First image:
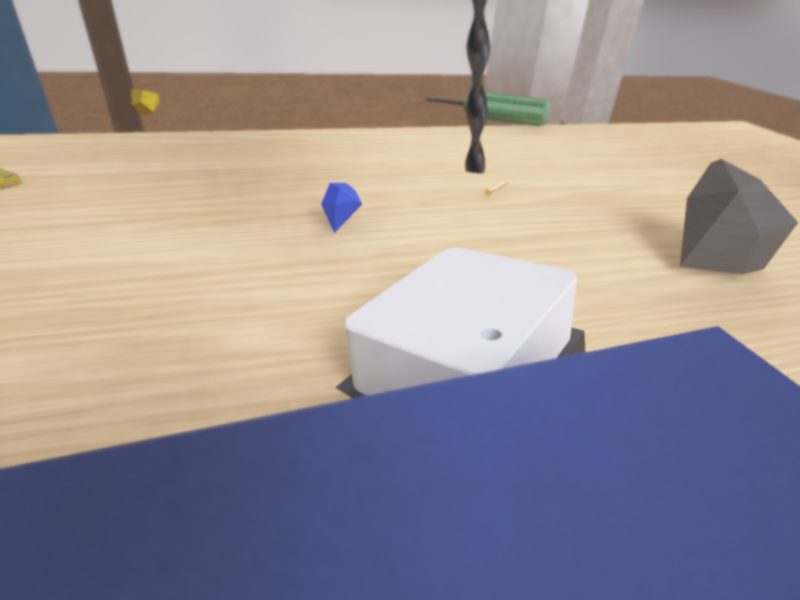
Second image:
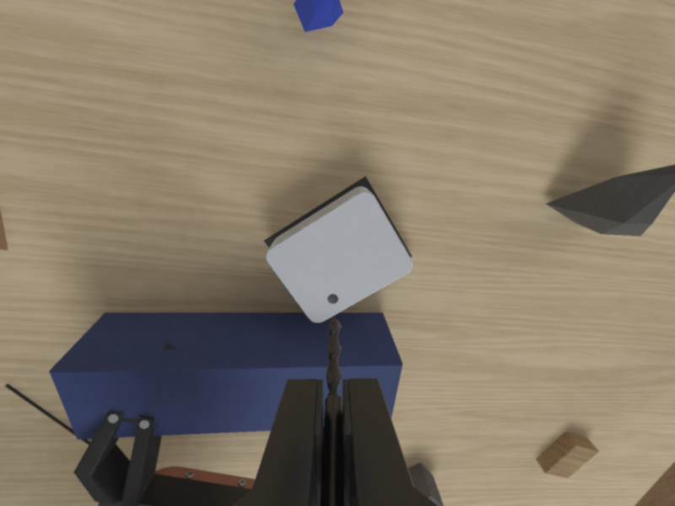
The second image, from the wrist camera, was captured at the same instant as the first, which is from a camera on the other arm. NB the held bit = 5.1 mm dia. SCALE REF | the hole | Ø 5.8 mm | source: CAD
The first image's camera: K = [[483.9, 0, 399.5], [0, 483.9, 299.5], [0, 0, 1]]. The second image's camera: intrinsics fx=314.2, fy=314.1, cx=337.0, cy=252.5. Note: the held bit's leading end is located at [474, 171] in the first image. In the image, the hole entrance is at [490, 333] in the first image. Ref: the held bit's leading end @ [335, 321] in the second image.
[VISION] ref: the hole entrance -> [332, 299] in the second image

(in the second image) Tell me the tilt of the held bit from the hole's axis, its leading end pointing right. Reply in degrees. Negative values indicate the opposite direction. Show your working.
Leading end at [335, 321]
50 mm back along its center line: [333, 437]
If it were straight, that would be at [337, 424]
The difference has a component of 4.3 px left
At about 4.04 px/mm, that's 4.3 / 4.04 = 1.1 mm
Its tail end leans asin(1.1 / 50) = 1° that way, so its leading end points right
Final answer: +1

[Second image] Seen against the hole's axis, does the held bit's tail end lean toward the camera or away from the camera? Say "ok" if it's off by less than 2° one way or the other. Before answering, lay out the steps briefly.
If it were straight, the held bit would be seen about 30° from end-on
It's seen about 35° from end-on
Its tail end leans 35 - 30 = 5° away from the camera, so its leading end points toward the camera
Final answer: Away

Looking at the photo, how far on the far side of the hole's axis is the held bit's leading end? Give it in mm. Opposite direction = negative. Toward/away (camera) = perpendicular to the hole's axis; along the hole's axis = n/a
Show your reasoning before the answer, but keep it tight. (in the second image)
The second image: leading end at [335, 321], hole at [332, 299]
The first image: leading end at [474, 171], hole at [490, 333]
Let g be the gap along the axis, d the offset away from the second image's camera, and s the offset to the right in the second image
s ≈ 1.0 mm
In the second image it looks 8.7 mm out along the axis: 0.43 g + 0.9 d - 0.01 s = 8.7
In the first image it looks 39.1 mm out along the axis: 0.83 g - 0.47 d + 0.29 s = 39.1
Solving: g = 41.1 mm, d = -10.0 mm
Final answer: -10.0
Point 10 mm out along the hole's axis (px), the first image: [491, 301]
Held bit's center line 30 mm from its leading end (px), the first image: [478, 31]
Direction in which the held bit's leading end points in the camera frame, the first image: [0.06, 0.82, 0.57]
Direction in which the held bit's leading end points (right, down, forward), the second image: [0.00, -0.38, 0.92]
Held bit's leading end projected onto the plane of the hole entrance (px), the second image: [334, 281]
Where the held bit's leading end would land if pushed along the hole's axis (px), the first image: [474, 315]
